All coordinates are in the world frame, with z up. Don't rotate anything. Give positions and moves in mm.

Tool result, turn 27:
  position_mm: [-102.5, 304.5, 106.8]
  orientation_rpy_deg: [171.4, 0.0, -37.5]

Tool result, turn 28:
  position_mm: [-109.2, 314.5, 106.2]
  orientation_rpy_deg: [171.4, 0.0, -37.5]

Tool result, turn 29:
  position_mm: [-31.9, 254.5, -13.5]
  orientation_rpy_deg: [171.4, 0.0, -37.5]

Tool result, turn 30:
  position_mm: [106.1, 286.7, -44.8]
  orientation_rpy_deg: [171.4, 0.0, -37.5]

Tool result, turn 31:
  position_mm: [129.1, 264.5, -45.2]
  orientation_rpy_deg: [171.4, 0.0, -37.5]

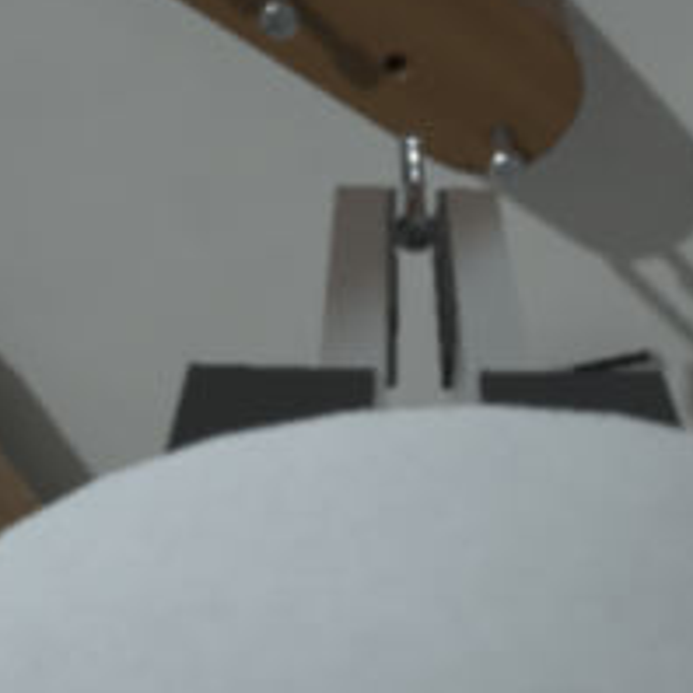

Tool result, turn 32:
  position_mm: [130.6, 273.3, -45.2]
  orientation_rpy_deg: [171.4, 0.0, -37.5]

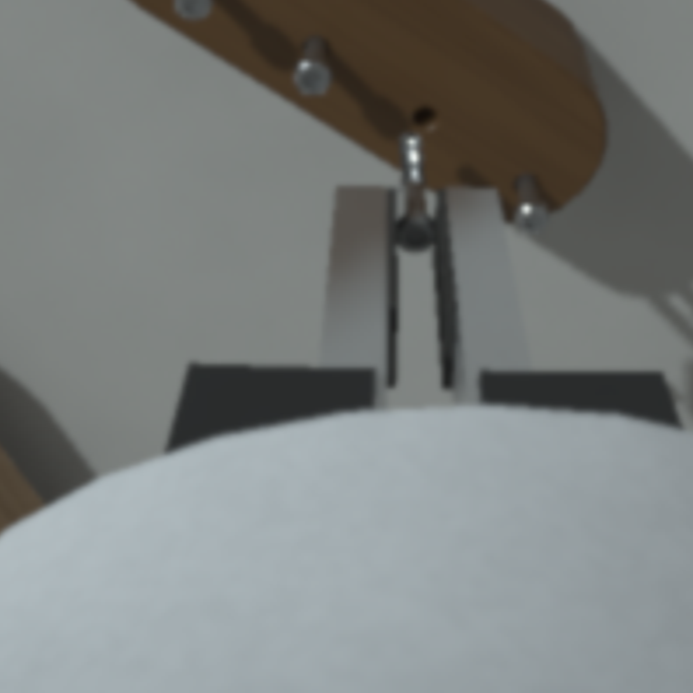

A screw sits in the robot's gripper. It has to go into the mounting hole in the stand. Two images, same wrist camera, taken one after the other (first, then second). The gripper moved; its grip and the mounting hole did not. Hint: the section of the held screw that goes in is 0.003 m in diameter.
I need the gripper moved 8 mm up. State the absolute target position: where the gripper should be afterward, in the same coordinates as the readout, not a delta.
[130.6, 273.3, -37.2]
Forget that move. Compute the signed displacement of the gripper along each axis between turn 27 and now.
[233.1, -31.2, -152.0]
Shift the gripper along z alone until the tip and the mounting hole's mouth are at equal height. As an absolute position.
[130.6, 273.3, -52.1]
